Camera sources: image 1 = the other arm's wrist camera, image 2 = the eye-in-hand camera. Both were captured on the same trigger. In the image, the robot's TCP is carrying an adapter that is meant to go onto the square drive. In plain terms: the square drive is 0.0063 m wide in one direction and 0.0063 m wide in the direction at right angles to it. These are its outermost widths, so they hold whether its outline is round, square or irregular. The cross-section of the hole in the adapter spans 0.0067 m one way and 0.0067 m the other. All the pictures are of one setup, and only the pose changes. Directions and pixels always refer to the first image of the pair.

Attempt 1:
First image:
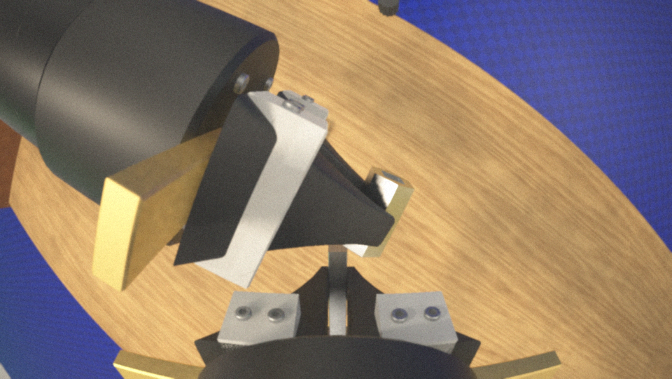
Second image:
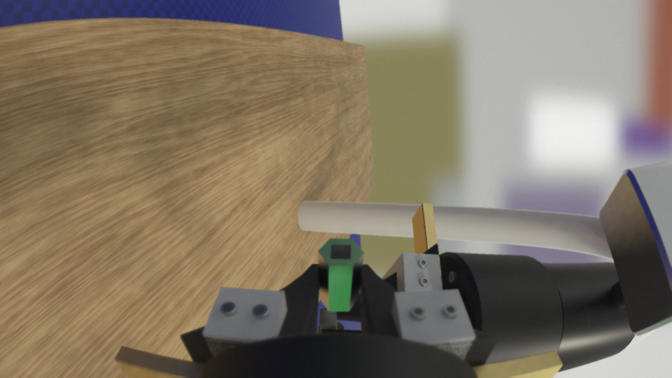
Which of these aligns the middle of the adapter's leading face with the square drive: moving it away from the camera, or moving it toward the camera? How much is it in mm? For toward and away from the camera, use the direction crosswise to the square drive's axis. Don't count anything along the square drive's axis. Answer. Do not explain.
away, 3.5 mm
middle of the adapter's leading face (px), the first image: (359, 245)
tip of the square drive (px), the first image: (337, 247)
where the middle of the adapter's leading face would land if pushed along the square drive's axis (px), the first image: (359, 252)
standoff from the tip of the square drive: 2.6 mm

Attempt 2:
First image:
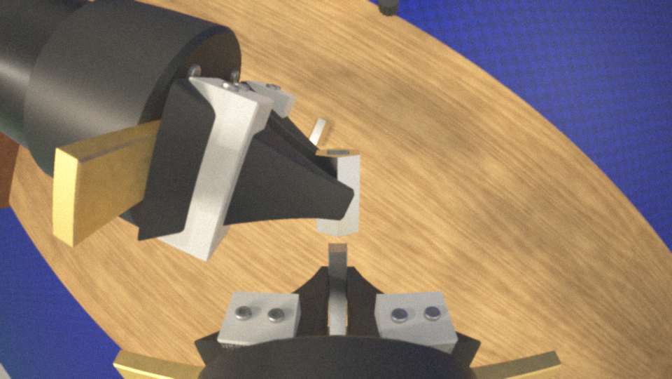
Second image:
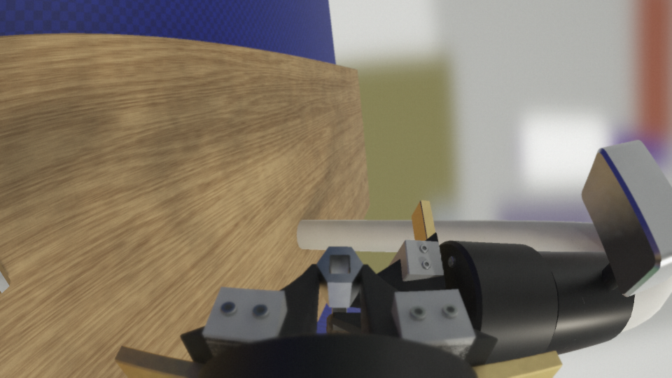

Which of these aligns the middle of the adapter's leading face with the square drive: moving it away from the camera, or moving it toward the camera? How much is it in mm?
0.0 mm
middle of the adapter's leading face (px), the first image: (337, 227)
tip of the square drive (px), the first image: (337, 247)
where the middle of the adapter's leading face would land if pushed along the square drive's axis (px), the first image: (337, 247)
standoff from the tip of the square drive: 7.3 mm

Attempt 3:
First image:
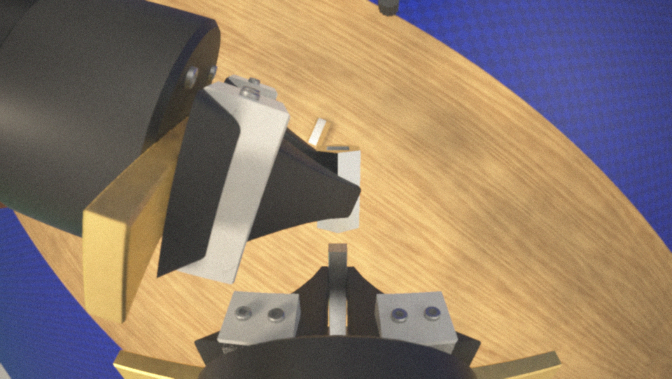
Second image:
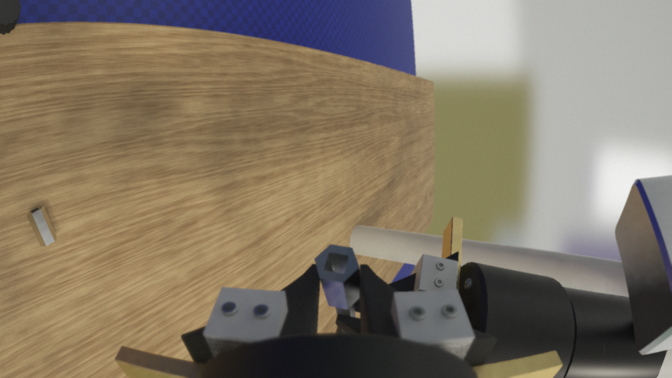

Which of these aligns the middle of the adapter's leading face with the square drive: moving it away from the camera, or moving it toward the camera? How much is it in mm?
toward, 0.1 mm
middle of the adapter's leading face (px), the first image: (338, 223)
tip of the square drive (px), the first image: (337, 247)
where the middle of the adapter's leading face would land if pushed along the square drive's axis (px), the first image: (338, 247)
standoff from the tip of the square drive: 8.5 mm

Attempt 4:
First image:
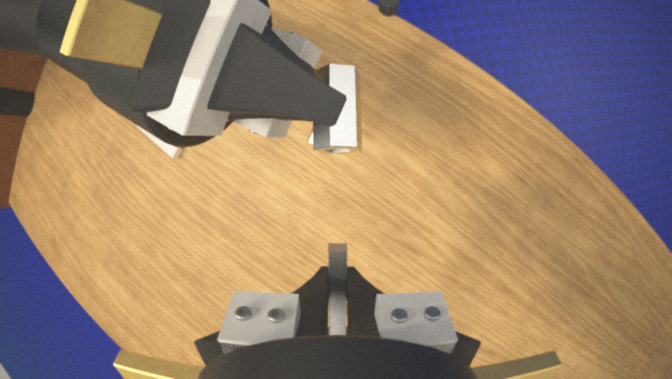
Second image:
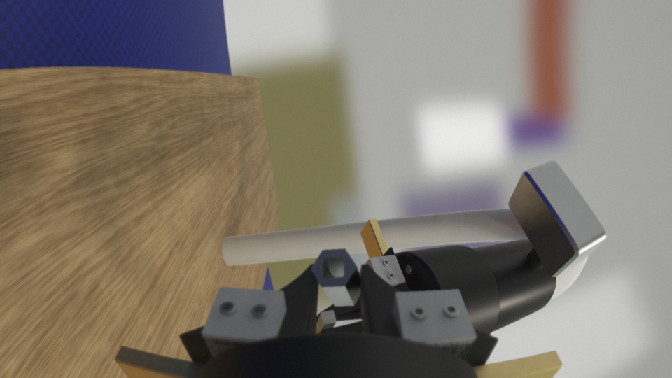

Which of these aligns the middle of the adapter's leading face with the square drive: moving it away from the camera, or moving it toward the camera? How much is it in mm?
away, 1.6 mm
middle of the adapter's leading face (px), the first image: (337, 150)
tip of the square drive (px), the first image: (337, 247)
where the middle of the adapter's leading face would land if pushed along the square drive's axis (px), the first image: (337, 249)
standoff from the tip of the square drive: 32.7 mm
